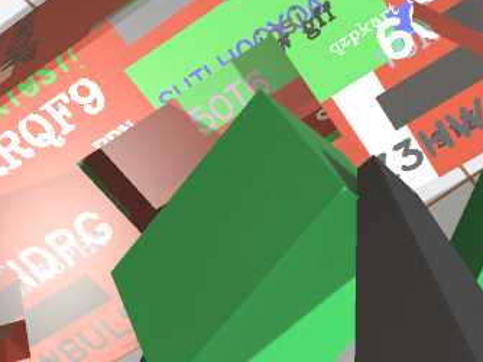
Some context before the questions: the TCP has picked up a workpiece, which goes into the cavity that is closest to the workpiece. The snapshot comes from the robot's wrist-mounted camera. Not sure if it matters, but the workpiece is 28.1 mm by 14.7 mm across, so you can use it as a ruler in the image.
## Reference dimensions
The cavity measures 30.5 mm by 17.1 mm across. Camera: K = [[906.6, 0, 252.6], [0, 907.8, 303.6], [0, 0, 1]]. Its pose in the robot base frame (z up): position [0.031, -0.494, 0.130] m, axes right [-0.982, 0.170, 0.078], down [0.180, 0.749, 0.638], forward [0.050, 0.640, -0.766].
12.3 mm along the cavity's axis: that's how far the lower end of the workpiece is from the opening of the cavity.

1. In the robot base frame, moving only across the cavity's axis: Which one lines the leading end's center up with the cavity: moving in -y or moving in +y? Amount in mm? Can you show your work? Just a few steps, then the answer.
Move right ≈ -1.5 mm, along [-0.99, 0.12, 0.00]
Move away from the camera ≈ -1.6 mm, along [0.12, 0.99, 0.00]
y: -1.5 × 0.12 + -1.6 × 0.99 = -1.8 mm
Answer: -y, 1.8 mm
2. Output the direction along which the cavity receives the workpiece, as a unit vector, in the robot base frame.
[0.00, 0.00, -1.00]
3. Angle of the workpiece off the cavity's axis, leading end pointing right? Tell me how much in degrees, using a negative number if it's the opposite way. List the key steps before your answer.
Leading end at (227, 212)
20 mm back along its center line: (287, 306)
If it were straight, that would be at (237, 319)
The difference has a component of 50.9 px right
At about 9.57 px/mm, that's 50.9 / 9.57 = 5.3 mm
Its back end leans asin(5.3 / 20) = 15° that way, so its leading end points left
Answer: -15
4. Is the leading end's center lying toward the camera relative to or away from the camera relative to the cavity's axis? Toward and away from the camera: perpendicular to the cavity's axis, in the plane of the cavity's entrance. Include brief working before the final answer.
Leading end at (227, 212), cavity at (209, 149)
Gap along the axis ≈ 12.3 mm
Pushed straight in, it lands at (222, 159)
Its miss has a component of 10.9 px away from the camera
Scale that way ≈ 6.69 px/mm
Offset = 10.9 / 6.69 = 1.6 mm
Answer: Away
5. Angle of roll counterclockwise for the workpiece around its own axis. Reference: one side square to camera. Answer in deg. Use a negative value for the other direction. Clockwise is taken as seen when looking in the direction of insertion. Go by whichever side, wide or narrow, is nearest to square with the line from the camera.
21
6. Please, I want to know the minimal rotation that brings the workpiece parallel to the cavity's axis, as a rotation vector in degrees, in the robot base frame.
[0, 15, 0]
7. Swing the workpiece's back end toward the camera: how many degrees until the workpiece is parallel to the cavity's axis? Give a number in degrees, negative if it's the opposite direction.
-2
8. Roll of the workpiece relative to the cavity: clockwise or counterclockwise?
Counterclockwise
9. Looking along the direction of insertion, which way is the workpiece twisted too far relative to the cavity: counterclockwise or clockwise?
counterclockwise
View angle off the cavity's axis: 30 degrees
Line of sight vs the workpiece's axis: 36 degrees
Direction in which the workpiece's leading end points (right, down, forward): [-0.34, -0.57, 0.75]
